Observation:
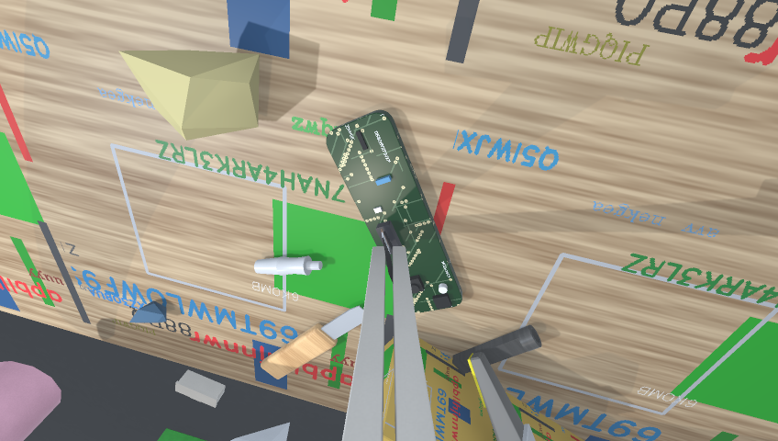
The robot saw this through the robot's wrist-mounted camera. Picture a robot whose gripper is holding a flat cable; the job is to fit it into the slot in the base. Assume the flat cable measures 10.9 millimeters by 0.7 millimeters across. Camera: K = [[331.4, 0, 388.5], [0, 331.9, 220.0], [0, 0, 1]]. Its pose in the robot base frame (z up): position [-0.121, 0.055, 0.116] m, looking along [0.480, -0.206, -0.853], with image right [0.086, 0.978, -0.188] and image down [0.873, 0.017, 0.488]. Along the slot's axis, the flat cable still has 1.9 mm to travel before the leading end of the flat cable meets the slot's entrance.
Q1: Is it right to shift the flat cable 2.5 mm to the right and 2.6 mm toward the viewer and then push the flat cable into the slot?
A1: No. That move goes the wrong way. Swing the flat cable's back end 14 degrees to the left and 9 degrees away from the viewer, pivoting on its leading end. Roll it 4 degrees anticlockwise, as seen from its back end. Shift the flat cable 2.5 mm to the right and 2.6 mm away from the viewer. Then push it straight in.
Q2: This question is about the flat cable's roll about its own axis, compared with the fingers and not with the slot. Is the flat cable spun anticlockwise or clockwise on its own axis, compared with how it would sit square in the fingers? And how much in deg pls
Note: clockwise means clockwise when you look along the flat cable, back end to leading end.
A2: 19 degrees anticlockwise
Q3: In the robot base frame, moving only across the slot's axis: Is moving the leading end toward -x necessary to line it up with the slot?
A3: No
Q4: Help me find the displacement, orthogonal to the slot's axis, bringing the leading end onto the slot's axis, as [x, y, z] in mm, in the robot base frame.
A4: [3.3, 1.4, 0.0]
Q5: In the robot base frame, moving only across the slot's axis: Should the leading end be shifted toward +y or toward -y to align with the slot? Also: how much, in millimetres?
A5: 1.4 mm +y
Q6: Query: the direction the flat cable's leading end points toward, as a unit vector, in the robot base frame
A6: [0.05, -0.29, -0.96]
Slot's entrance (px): [388, 240]
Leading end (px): [384, 237]
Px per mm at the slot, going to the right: 1.8
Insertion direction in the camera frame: [0.19, -0.49, 0.85]
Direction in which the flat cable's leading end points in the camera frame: [-0.10, -0.43, 0.90]
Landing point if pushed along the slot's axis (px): [385, 235]
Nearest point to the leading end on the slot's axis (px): [387, 242]
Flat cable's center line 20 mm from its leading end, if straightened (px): [376, 258]
